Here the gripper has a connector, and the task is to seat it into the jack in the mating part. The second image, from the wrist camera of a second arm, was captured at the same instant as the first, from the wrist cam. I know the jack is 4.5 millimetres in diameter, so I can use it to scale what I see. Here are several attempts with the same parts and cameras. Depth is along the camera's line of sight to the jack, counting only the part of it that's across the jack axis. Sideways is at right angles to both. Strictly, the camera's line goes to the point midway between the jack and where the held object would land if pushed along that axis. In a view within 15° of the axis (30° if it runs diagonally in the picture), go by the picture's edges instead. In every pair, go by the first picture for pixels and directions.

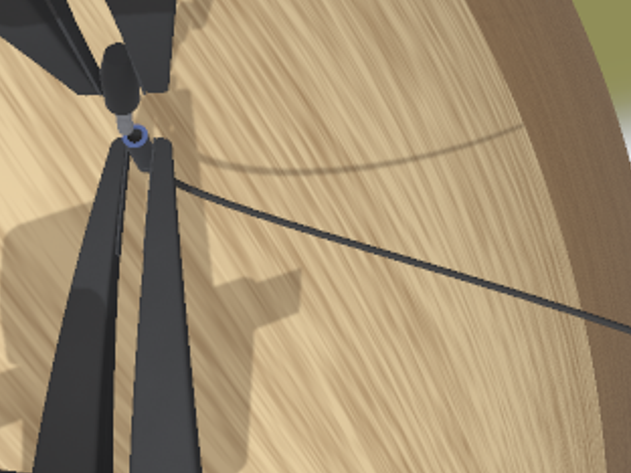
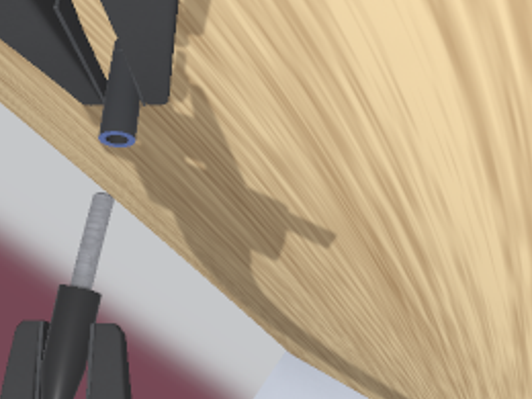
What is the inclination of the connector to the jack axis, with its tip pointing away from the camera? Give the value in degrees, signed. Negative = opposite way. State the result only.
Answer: 5
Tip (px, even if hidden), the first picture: (125, 129)
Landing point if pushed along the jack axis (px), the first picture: (134, 146)

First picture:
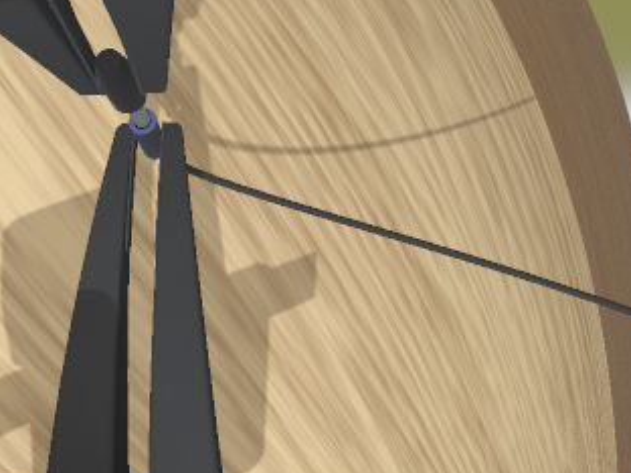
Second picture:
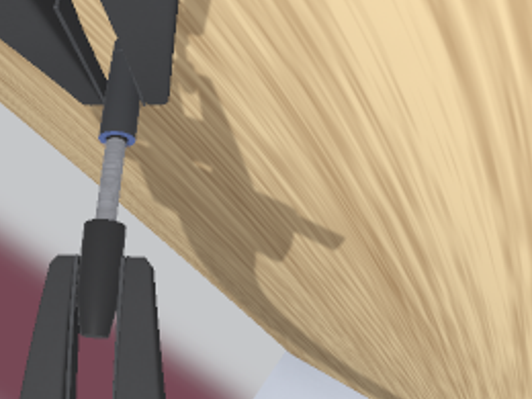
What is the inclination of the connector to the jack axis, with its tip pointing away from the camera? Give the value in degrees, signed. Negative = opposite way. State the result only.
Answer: 3
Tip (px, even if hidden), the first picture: (142, 120)
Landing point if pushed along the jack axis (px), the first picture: (143, 121)

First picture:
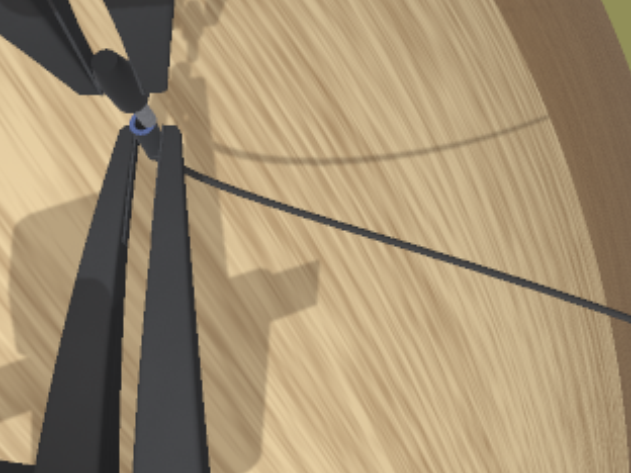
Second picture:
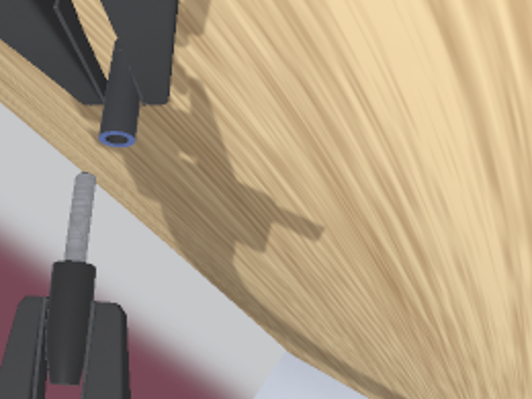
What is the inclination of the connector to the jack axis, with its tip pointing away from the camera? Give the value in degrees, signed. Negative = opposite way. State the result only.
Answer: 4
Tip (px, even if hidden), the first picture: (149, 120)
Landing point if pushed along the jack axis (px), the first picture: (156, 133)
